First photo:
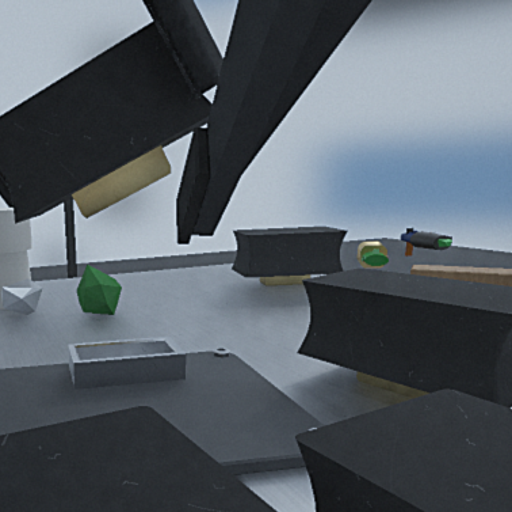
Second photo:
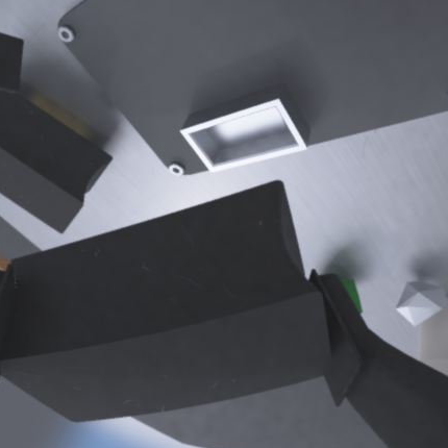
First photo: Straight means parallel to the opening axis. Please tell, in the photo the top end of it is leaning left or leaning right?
left
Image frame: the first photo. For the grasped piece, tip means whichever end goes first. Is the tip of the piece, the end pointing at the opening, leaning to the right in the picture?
Yes
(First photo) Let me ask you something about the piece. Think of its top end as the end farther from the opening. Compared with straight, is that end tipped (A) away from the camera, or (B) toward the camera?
A
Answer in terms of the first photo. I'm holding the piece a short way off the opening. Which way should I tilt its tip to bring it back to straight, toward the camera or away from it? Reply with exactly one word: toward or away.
away
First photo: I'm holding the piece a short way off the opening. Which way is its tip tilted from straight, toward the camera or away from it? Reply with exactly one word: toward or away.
toward
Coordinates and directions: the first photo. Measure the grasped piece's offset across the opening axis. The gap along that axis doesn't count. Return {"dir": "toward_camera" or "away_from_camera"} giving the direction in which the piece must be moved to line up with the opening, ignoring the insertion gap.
{"dir": "away_from_camera"}
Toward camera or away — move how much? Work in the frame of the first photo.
10.4 mm away from the camera.
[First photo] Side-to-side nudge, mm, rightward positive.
-2.6 mm
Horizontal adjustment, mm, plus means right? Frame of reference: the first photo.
-2.6 mm
